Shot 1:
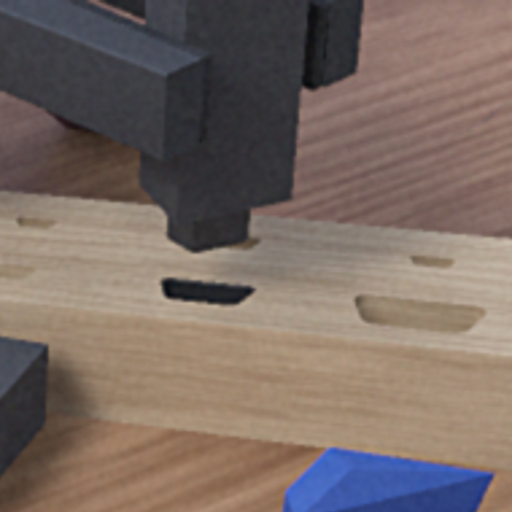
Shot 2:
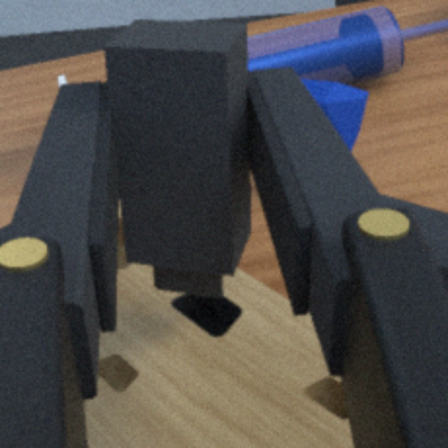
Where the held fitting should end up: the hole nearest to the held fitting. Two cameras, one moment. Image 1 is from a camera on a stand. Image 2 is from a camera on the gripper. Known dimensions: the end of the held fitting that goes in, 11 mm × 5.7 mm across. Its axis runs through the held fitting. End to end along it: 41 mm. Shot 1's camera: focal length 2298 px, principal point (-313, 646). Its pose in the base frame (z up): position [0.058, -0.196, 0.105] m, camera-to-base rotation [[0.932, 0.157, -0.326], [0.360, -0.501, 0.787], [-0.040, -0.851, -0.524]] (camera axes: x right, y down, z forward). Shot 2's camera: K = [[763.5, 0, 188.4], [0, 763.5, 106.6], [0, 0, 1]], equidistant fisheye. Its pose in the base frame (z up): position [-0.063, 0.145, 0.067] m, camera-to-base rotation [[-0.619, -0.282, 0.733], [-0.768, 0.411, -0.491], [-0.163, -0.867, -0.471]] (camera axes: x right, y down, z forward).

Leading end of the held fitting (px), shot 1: (211, 238)
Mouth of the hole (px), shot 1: (204, 292)
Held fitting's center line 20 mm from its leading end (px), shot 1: (220, 101)
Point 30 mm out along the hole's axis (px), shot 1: (223, 73)
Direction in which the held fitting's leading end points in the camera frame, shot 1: [0.09, 0.77, 0.63]
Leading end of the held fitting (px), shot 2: (192, 283)
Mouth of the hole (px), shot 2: (208, 309)
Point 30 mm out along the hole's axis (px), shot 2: (176, 155)
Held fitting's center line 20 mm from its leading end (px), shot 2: (185, 171)
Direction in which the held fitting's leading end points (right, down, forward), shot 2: [0.05, 0.92, 0.40]
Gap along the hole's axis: 6.9 mm
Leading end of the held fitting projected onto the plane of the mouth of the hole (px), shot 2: (199, 314)
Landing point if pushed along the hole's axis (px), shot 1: (207, 287)
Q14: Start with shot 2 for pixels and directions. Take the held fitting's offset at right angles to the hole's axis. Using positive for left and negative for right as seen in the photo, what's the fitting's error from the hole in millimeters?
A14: +1.6 mm
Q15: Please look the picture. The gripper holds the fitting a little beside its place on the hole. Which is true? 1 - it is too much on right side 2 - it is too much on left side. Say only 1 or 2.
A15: 2
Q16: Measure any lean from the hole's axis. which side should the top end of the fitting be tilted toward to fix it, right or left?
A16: left
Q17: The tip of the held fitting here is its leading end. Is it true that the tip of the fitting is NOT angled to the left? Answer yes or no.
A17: no
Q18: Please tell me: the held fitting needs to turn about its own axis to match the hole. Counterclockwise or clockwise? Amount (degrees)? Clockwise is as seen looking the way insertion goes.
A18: Clockwise, 35 deg
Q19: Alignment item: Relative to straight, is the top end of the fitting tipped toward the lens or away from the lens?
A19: The top end is tipped 4° away from the lens.
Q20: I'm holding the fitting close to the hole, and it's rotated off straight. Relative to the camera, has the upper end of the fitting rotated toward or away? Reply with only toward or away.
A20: away
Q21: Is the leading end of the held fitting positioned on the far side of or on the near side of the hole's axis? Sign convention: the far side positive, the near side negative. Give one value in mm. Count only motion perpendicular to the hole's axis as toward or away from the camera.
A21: -0.9
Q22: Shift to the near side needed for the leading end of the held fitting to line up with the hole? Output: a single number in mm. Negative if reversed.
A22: -0.9
